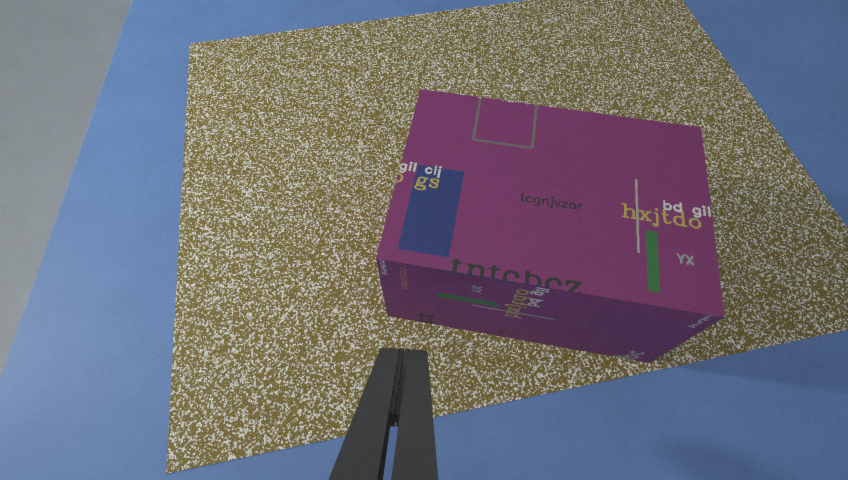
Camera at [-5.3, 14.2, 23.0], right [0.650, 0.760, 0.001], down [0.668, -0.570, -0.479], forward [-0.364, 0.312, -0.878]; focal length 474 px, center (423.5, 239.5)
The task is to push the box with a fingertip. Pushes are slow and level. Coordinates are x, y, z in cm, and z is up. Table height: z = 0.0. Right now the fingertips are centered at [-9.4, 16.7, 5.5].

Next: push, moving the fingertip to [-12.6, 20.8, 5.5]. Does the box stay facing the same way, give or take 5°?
No.
